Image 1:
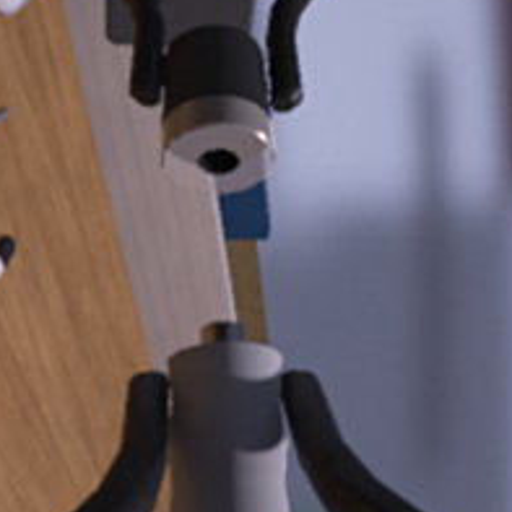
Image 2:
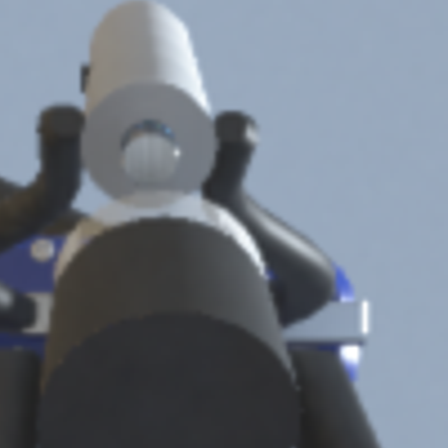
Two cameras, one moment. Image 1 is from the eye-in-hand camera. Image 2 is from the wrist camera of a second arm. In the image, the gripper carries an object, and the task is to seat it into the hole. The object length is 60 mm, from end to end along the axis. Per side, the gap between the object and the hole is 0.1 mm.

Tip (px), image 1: (223, 328)
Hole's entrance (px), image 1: (218, 162)
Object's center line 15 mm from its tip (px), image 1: (226, 428)
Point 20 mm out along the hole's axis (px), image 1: (223, 268)
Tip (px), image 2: (149, 160)
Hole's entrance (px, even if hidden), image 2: (158, 285)
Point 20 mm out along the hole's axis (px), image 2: (151, 206)
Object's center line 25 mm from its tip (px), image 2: (144, 100)
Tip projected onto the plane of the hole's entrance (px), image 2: (158, 262)
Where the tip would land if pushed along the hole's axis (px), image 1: (217, 170)

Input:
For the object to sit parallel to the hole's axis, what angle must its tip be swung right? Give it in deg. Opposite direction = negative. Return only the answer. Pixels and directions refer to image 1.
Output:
0

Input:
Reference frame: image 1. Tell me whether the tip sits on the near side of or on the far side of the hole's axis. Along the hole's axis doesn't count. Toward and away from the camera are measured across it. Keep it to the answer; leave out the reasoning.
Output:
Far side

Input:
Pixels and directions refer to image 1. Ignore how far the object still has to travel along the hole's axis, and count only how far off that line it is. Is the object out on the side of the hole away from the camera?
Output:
Yes

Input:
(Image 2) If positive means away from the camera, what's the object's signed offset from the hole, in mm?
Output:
-2 mm

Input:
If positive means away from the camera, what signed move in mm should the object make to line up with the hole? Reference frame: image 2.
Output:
+2 mm
